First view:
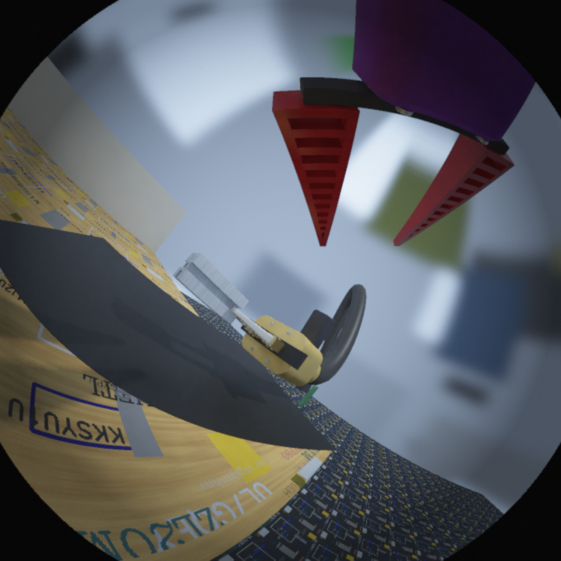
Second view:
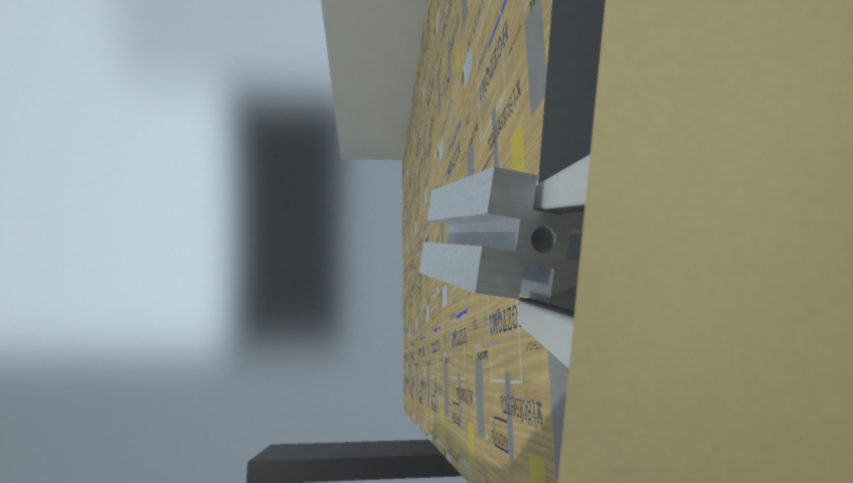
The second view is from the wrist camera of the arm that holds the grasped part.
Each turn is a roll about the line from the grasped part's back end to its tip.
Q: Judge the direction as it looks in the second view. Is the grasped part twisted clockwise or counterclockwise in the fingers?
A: Clockwise
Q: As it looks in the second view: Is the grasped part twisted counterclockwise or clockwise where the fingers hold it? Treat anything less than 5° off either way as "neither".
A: neither
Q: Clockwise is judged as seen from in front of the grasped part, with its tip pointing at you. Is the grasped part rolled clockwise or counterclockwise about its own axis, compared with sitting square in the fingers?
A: Counterclockwise
